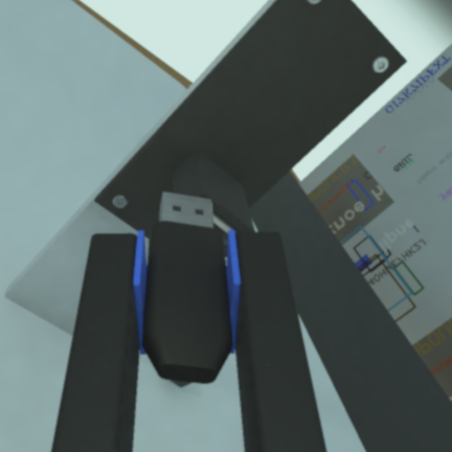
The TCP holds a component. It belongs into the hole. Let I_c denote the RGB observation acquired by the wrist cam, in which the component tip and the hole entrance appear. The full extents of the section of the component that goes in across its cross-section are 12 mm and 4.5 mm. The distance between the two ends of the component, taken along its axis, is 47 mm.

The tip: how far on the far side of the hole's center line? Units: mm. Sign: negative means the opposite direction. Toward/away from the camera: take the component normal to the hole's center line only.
-9
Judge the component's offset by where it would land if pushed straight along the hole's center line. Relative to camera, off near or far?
Near
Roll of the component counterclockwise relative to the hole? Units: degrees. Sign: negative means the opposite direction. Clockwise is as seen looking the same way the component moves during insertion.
30
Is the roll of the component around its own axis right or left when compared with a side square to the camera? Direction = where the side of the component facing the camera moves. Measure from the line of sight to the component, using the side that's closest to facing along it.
Right
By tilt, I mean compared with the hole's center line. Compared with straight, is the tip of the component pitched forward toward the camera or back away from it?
The tip is pitched forward toward the camera.
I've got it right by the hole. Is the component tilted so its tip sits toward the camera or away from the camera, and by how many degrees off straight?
Tip toward the camera, 9°
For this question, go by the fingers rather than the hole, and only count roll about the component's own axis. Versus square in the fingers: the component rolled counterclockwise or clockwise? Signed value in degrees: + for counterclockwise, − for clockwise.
-12
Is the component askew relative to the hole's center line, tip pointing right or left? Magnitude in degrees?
4° right
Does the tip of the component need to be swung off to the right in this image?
No.
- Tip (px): [185, 202]
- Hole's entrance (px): [215, 226]
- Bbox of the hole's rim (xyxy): [190, 206, 240, 245]
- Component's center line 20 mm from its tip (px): [186, 261]
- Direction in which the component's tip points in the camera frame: [0.00, -0.63, 0.77]
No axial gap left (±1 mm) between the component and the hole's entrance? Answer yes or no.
Yes
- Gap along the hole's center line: 1 mm
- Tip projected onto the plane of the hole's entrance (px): [185, 201]
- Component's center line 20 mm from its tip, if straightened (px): [190, 249]
